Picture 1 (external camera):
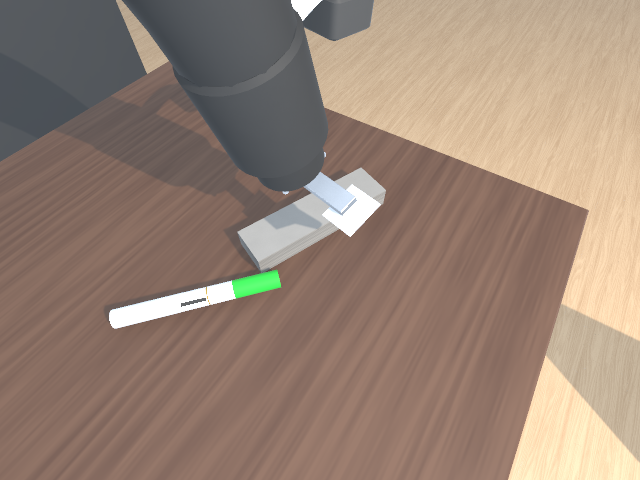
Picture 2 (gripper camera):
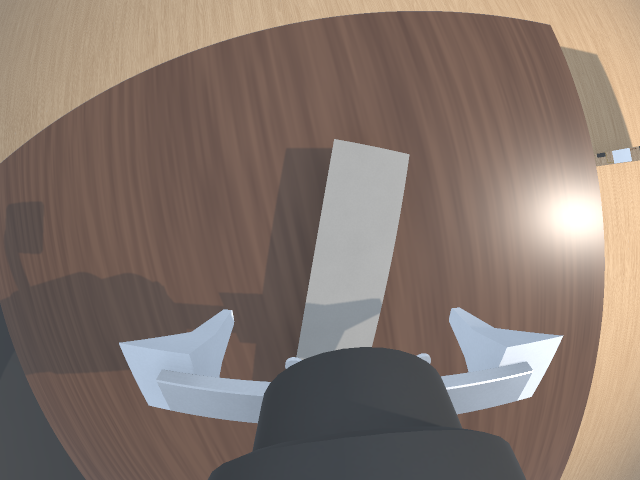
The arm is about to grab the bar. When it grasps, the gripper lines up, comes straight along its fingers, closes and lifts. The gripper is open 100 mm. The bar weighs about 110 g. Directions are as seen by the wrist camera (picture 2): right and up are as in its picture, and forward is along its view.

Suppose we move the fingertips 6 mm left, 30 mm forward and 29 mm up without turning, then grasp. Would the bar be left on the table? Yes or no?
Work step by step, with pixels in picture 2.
Open fingertips: (236, 249) and (419, 249)
Their height above the table: 13 mm
Way in: clear.
The fingers overlap it by 9 mm from their tips.
Width at the pads: 40 mm
Once gripped, the pads press on it about 5° from head-on.
Weight: about 110 g
Center of mass: (346, 282)
The pads can hold that.
Answer: No

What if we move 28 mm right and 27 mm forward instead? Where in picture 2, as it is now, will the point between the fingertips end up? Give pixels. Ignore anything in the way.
(391, 303)

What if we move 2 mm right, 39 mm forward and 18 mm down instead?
(342, 330)

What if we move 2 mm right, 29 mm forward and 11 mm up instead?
(344, 284)

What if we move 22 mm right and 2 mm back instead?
(394, 317)

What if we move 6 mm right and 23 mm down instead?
(356, 364)

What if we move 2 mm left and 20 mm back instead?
(342, 332)

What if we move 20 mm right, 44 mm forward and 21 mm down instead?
(371, 332)

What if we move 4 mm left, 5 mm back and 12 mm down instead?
(335, 347)
